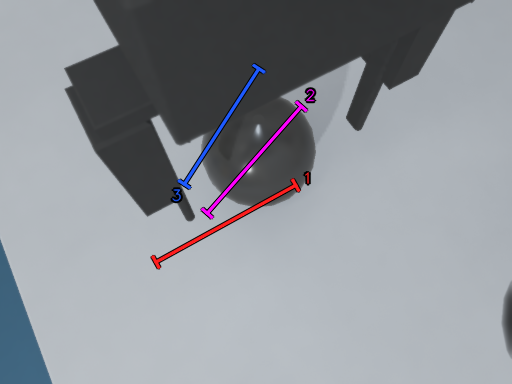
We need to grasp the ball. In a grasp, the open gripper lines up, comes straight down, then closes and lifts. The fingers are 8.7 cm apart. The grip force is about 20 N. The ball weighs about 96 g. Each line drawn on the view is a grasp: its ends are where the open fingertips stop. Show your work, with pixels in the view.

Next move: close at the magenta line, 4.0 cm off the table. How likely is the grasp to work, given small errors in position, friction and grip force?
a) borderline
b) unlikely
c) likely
Open fingertips: (207, 213) and (301, 106)
Way in: clear.
The fingers overlap it by 2.7 cm from their tips.
Width at the pads: 6.5 cm
Once gripped, the pads press on it about 15° from head-on.
Weight: about 96 g
Center of mass: (258, 150), 0.4 cm horizontally from the middle of where it's gripped
The pads can hold that.
Answer: c
